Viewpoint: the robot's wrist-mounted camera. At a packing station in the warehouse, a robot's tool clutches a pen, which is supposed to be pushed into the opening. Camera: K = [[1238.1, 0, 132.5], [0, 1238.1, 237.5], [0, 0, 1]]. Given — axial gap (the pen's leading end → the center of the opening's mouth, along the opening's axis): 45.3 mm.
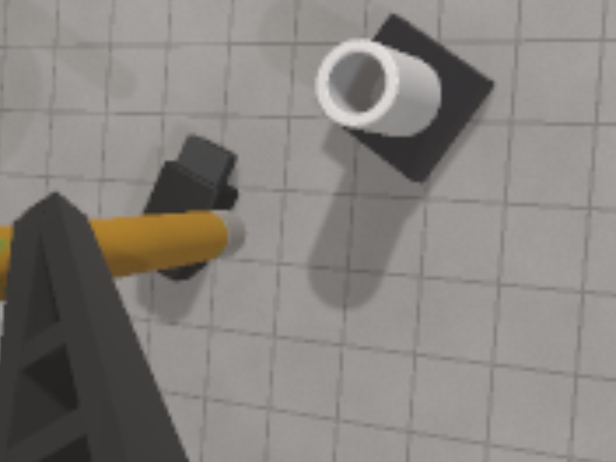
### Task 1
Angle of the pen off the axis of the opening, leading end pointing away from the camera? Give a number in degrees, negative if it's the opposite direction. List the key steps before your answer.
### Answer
If it were straight, the pen would be seen about 28° from end-on
It's seen about 17° from end-on
Its rear end leans 28 - 17 = 11° towards the camera, so its leading end points away from the camera
Answer: +11
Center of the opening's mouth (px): (355, 83)
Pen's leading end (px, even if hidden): (224, 233)
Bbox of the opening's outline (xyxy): [326, 52, 384, 113]
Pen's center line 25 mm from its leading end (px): (181, 239)
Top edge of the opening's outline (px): (360, 52)
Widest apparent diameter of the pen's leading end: 36 px
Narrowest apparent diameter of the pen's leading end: 34 px
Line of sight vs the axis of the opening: 23°
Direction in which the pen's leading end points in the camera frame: [0.36, -0.04, 0.93]
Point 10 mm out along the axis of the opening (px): (337, 77)
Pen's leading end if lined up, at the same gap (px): (261, 55)
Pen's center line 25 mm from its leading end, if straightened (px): (155, 232)
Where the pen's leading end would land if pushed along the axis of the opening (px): (322, 235)
